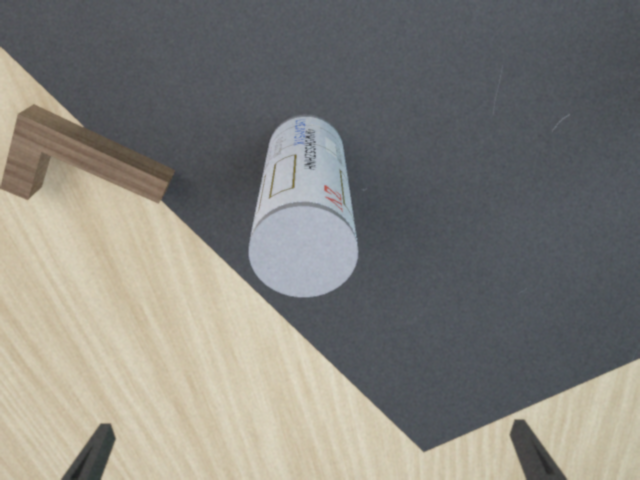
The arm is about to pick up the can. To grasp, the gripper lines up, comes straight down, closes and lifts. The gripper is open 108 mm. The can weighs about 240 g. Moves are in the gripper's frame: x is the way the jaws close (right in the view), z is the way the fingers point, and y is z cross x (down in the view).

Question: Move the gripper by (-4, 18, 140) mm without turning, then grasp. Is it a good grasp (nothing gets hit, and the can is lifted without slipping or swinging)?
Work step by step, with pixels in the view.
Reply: Open fingertips: (203, 225) and (405, 224)
Their height above the table: 106 mm
Way in: clear.
The fingers overlap it by 28 mm from their tips.
Width at the pads: 52 mm
Once gripped, the pads press on it head-on.
Weight: about 240 g
Center of mass: (305, 192), 1 mm horizontally from the middle of where it's gripped
The pads can hold that.
Answer: Yes.

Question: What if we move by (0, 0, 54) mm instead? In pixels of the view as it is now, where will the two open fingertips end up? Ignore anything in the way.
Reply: (165, 302) and (460, 300)
